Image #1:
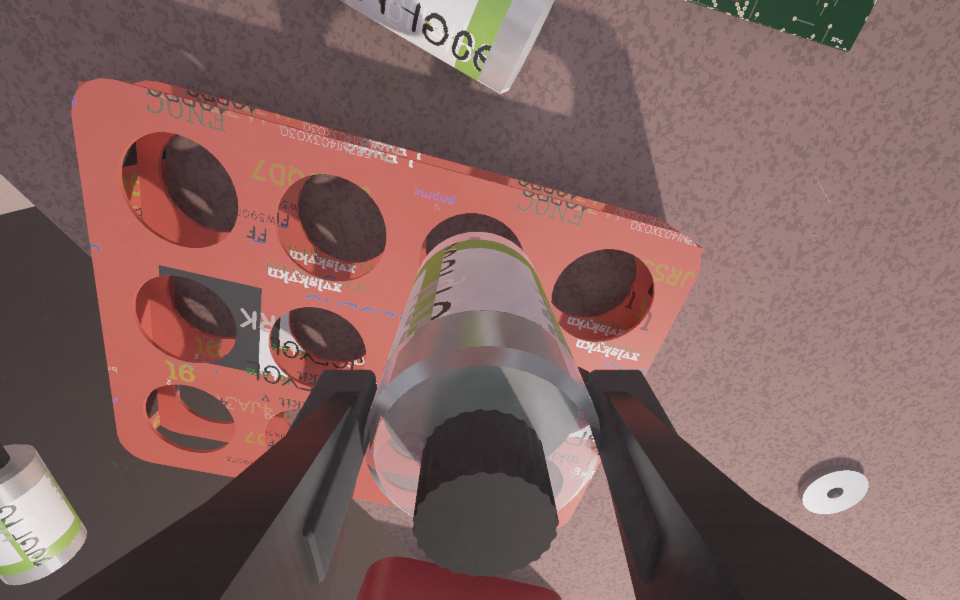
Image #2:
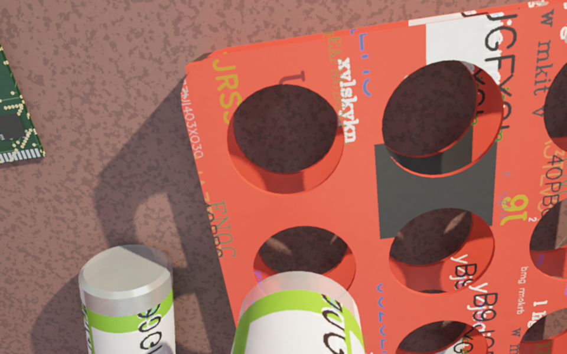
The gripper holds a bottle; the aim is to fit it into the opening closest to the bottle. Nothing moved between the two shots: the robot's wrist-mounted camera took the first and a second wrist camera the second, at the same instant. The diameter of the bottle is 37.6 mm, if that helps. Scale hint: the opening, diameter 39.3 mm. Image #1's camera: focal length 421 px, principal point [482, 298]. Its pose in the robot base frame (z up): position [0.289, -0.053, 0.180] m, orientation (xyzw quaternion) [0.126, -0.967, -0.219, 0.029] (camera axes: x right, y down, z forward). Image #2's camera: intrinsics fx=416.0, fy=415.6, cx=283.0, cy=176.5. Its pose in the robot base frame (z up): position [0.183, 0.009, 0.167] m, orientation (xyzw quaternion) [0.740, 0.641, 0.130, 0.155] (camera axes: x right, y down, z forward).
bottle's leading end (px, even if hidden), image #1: [476, 289]
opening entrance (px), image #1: [471, 265]
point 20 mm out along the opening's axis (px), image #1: [470, 287]
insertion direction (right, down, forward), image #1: [0.00, -0.43, 0.90]
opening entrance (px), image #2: [304, 270]
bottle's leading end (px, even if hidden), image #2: [299, 316]
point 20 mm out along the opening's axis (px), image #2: [306, 306]
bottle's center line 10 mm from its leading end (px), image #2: [298, 339]
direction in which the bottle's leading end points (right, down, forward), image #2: [0.06, -0.39, 0.92]
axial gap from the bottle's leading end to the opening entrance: 26.0 mm
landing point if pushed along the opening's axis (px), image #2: [297, 267]
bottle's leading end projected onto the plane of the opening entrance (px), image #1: [477, 260]

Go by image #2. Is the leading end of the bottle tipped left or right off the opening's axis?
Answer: right

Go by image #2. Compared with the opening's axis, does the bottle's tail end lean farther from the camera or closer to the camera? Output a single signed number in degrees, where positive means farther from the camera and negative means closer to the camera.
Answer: 0

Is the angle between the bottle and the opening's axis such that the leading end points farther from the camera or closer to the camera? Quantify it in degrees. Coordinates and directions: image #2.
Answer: 0°

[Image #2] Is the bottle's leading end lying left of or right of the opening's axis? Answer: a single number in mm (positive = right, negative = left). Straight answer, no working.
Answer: -2.6

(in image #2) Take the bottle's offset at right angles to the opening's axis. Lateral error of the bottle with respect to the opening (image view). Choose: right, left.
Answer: Left

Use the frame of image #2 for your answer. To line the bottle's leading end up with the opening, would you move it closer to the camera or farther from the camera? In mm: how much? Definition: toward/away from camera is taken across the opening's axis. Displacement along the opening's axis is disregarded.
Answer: 1.3 mm farther

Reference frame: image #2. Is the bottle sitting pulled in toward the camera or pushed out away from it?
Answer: Pulled in toward the camera, 1.3 mm.
